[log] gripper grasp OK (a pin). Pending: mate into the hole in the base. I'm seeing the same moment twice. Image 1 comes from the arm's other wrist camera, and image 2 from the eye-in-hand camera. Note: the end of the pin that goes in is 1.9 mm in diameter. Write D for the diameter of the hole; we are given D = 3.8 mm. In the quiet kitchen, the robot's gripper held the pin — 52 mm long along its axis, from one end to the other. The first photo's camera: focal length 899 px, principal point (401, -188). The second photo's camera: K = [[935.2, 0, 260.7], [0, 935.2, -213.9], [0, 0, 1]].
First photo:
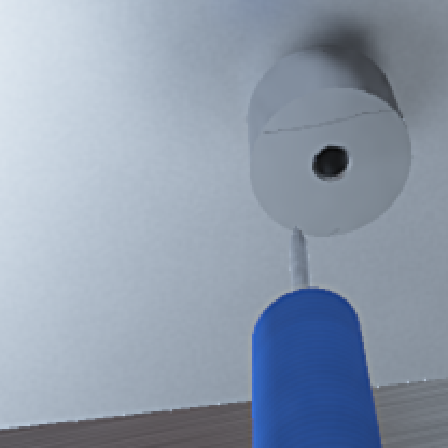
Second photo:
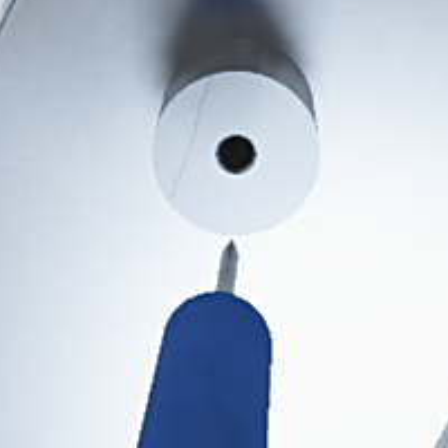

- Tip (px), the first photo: (295, 227)
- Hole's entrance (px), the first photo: (332, 163)
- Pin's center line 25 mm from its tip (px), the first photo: (315, 429)
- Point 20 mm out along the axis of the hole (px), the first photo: (359, 291)
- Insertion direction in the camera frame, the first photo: [-0.19, -0.19, 0.96]
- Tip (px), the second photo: (232, 239)
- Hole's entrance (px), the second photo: (236, 154)
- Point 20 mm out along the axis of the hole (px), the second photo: (229, 262)
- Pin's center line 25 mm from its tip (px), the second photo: (204, 432)
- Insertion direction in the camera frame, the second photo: [0.00, -0.06, 1.00]
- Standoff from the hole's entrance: 8 mm
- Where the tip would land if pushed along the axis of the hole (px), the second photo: (234, 199)
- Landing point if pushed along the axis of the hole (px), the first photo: (290, 183)

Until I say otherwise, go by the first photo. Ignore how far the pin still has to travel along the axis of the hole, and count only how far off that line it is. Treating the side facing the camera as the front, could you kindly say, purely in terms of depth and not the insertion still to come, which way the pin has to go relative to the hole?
Toward the front

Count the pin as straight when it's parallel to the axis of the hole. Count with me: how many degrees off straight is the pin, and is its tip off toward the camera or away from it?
3 degrees, away from the camera.

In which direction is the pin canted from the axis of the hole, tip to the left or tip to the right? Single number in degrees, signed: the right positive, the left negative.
+1
